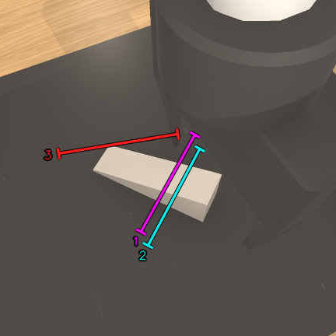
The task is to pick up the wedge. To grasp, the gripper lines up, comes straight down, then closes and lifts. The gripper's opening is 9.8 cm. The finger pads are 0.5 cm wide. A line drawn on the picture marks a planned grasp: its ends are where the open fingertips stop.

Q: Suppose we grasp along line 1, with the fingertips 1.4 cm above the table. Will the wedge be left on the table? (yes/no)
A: no
